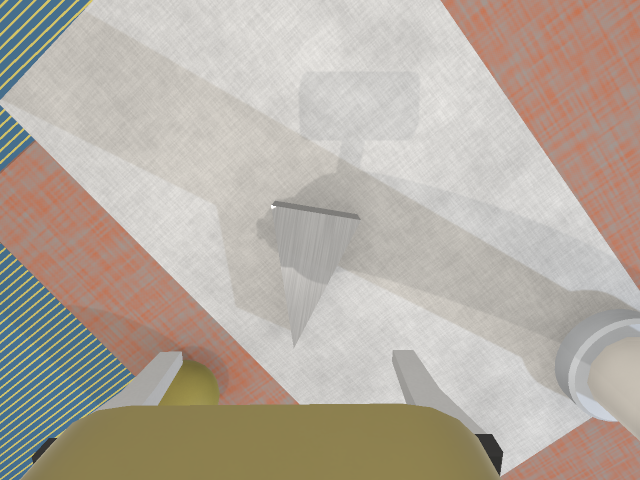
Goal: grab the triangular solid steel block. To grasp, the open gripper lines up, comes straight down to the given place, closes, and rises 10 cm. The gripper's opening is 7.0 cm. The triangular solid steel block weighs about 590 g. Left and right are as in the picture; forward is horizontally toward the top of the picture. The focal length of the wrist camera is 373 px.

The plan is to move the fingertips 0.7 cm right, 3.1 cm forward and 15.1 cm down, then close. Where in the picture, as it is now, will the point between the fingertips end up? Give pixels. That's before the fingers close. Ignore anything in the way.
[313, 202]

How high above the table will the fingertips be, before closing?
0.9 cm

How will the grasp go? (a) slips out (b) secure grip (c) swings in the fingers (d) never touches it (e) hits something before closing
a
